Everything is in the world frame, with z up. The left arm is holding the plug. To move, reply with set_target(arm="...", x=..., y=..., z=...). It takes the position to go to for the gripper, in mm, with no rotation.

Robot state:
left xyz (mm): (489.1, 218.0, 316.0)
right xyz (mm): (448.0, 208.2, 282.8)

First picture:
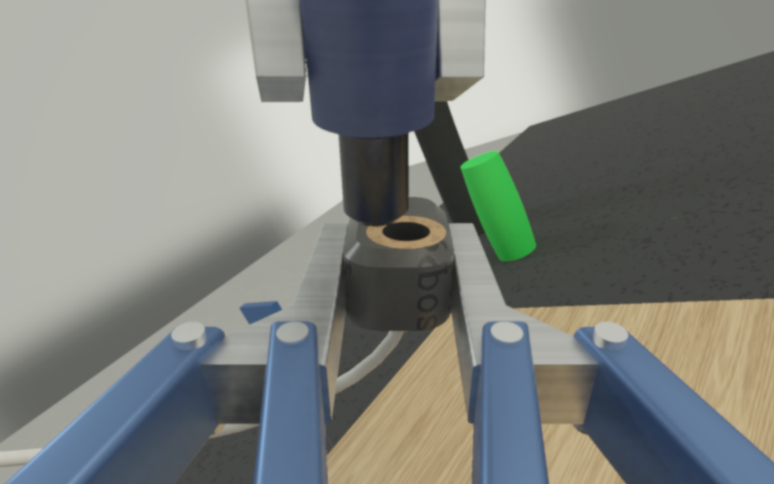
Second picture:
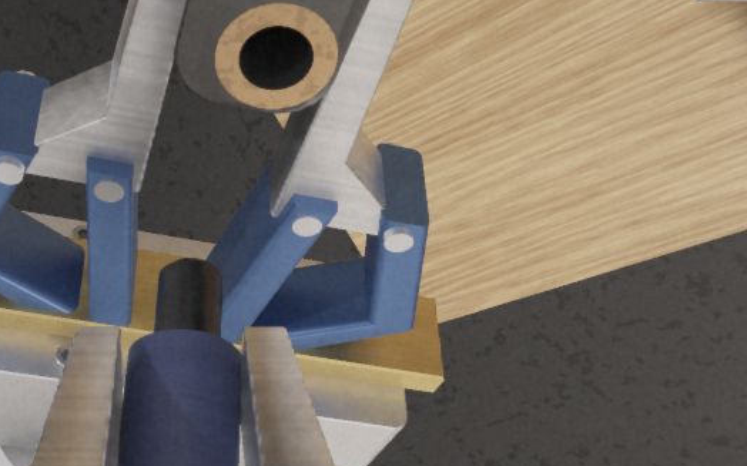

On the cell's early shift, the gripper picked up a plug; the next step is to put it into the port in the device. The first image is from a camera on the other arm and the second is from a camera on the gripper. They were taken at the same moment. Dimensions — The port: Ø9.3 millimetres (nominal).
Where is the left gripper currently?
(489.1, 218.0, 316.0)
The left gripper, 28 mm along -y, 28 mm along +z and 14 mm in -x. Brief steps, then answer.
Now at (489.1, 218.0, 316.0)
Move by (-14.0, -28.0, 28.0)
x: 489.1 - 14.0 = 475.1
y: 218.0 - 28.0 = 190.0
z: 316.0 + 28.0 = 344.0
So: set_target(arm="left", x=475.1, y=190.0, z=344.0)
